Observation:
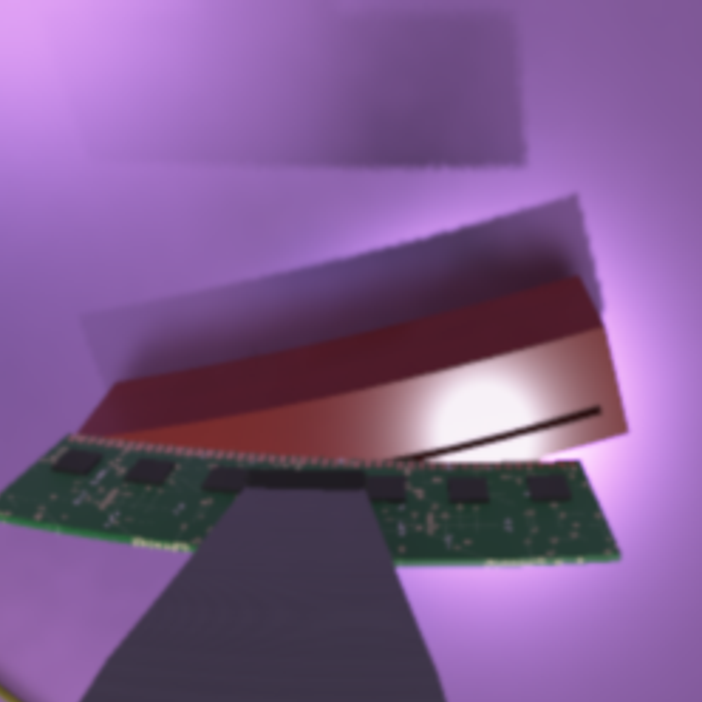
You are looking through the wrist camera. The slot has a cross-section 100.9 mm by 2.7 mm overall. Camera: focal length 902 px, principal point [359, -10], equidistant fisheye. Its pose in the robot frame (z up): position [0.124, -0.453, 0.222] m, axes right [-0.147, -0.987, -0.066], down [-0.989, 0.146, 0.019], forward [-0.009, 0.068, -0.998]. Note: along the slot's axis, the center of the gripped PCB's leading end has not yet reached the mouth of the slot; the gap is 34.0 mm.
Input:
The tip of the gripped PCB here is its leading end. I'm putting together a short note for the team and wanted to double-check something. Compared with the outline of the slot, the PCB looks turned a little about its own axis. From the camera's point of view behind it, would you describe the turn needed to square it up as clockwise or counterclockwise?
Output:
Counterclockwise
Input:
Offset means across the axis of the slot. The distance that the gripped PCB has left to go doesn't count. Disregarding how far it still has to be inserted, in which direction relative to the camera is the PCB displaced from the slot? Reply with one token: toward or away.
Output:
toward
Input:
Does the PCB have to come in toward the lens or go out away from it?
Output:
out
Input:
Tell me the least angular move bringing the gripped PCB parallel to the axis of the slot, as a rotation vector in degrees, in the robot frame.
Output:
[-1, -8, 0]
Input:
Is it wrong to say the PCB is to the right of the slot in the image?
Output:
Yes
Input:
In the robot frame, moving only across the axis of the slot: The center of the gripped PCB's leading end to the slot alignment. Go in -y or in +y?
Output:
-y
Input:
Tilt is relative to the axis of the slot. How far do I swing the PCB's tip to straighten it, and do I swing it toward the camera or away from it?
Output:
8.1°, toward the camera
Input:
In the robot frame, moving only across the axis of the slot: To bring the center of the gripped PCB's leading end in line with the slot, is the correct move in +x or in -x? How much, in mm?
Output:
-x, 22 mm
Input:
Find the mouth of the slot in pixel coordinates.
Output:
[387, 463]
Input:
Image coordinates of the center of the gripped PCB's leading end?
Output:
[316, 460]
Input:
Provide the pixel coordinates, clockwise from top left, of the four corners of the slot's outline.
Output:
[190, 493], [593, 406], [595, 416], [193, 502]
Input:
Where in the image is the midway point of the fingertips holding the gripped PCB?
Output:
[308, 517]
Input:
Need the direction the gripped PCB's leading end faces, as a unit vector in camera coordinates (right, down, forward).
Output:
[0.07, 0.12, 0.99]
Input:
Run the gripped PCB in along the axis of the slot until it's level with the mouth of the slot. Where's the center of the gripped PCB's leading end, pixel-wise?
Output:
[333, 385]
